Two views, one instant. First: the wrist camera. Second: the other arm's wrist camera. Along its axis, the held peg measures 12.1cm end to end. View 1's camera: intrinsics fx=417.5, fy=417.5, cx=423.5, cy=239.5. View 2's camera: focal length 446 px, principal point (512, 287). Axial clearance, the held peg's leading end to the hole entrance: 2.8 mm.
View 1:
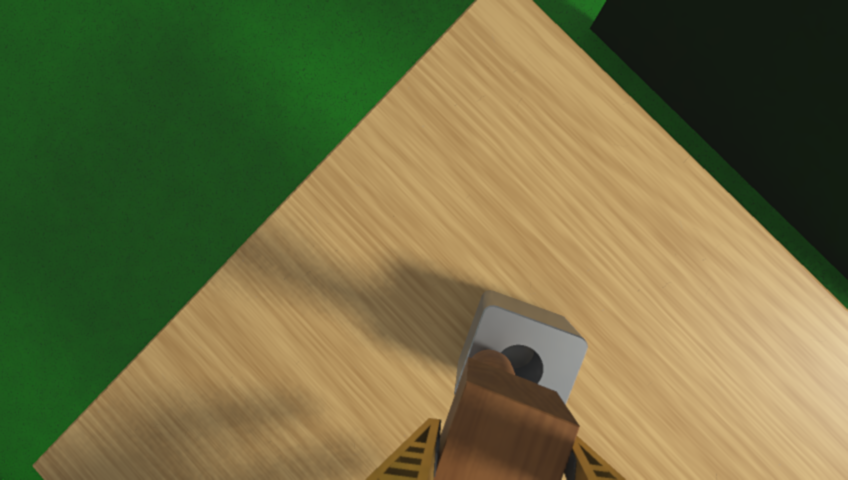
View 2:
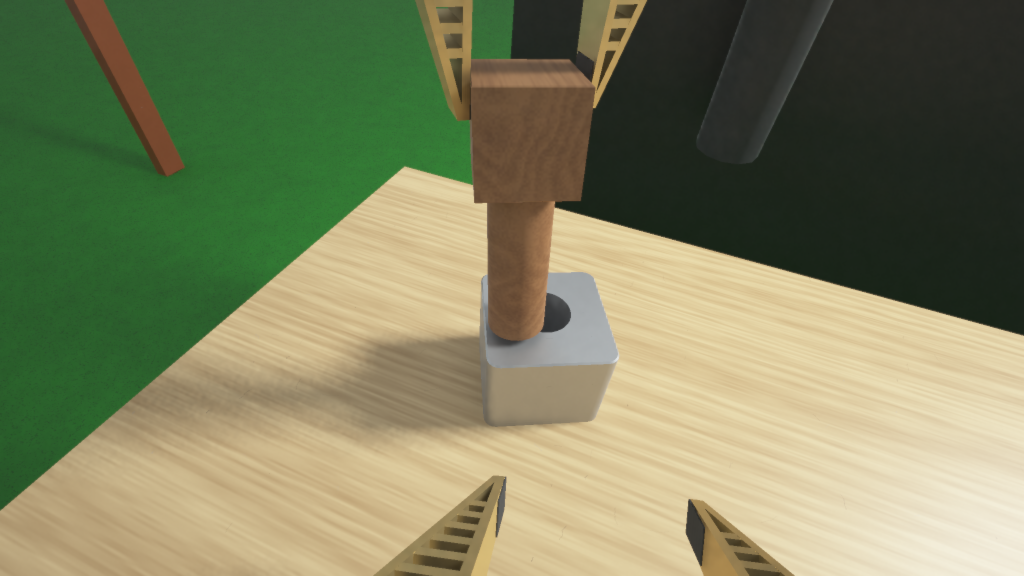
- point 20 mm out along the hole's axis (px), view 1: (522, 380)
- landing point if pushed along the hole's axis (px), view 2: (515, 324)
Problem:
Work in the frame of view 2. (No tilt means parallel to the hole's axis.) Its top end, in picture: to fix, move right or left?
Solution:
right
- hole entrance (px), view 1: (519, 368)
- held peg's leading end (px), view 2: (515, 321)
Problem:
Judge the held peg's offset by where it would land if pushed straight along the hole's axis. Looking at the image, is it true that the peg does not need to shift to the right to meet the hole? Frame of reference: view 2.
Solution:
No
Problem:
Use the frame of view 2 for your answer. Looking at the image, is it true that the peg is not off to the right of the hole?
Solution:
Yes
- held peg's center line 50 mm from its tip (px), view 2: (519, 239)
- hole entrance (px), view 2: (543, 311)
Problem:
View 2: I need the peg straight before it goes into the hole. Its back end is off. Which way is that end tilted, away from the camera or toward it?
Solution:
Away from the camera.
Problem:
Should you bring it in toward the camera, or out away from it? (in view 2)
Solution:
Out away from it
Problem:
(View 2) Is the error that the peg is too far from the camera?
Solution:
No
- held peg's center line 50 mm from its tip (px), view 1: (493, 397)
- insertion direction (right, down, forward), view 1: [0.12, -0.05, 0.99]
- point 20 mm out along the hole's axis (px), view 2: (548, 285)
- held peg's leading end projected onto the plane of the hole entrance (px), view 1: (489, 371)
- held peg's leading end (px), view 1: (489, 373)
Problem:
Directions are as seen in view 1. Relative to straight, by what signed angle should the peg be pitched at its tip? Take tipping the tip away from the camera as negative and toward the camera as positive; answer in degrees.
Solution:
+7°
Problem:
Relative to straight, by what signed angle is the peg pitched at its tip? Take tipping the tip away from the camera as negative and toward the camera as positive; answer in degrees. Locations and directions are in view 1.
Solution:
-7°
